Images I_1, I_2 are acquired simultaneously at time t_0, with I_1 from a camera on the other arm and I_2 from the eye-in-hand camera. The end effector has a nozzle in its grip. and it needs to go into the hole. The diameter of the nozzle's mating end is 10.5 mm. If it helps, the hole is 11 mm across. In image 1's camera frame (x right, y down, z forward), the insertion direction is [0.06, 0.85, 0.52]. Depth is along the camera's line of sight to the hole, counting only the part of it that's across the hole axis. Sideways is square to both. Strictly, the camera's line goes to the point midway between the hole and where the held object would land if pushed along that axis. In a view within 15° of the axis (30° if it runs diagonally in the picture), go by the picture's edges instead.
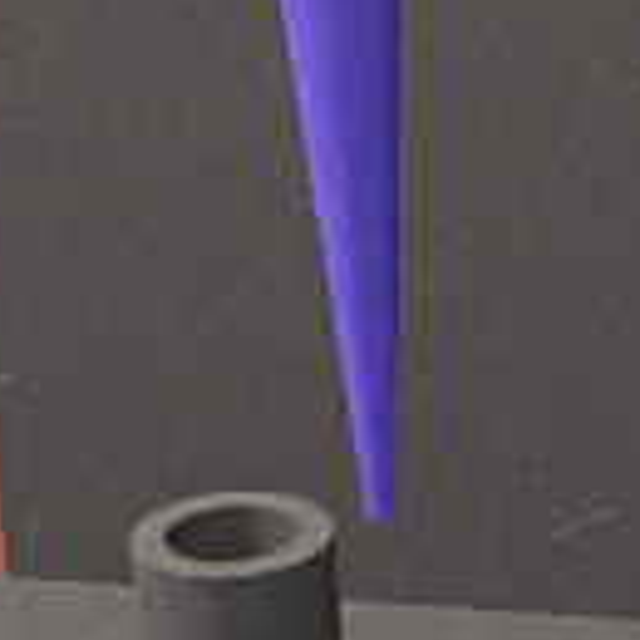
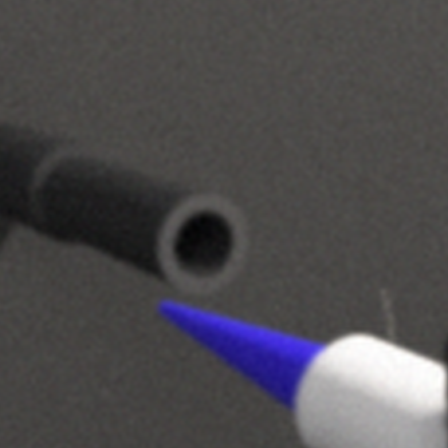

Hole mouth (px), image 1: (231, 533)
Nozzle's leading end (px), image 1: (382, 515)
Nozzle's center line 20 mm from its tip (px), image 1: (363, 276)
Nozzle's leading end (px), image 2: (164, 308)
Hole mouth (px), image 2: (204, 244)
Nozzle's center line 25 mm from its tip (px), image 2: (238, 345)
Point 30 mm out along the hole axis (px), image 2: (300, 281)
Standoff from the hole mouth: 1.6 mm
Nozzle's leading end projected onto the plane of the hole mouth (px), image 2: (159, 306)
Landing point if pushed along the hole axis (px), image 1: (383, 533)
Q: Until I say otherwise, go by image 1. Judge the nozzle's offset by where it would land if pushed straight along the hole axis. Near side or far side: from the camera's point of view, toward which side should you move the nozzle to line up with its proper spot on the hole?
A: Far side
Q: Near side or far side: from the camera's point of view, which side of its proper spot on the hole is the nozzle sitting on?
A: Near side
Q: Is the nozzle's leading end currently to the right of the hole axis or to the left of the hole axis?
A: Right
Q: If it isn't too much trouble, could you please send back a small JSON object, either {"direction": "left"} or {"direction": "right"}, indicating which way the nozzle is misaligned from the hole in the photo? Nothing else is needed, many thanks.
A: {"direction": "right"}
